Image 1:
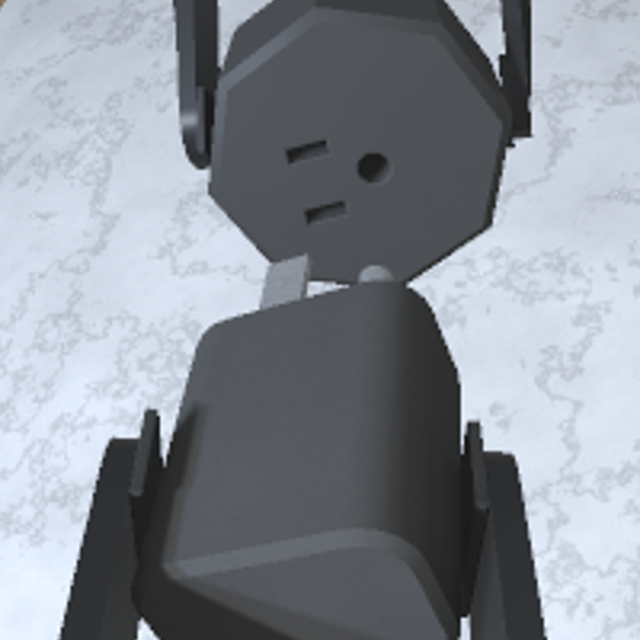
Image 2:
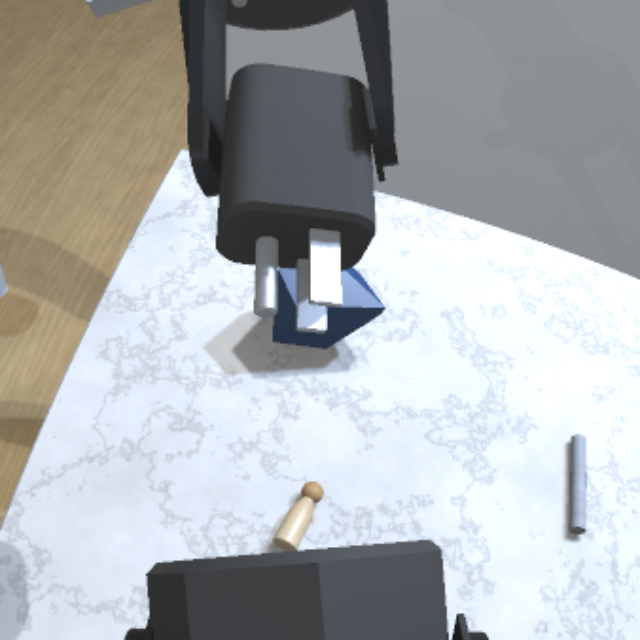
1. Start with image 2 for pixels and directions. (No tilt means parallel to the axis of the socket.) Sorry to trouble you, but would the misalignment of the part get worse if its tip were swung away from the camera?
No

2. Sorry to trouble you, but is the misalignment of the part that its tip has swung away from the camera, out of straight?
No

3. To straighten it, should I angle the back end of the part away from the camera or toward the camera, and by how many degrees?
Toward the camera, 7 degrees

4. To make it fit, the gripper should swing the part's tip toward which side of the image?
Right

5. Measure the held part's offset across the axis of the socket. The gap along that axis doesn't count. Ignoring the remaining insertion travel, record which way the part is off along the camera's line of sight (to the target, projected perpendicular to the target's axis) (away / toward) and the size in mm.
Toward, 2.5 mm
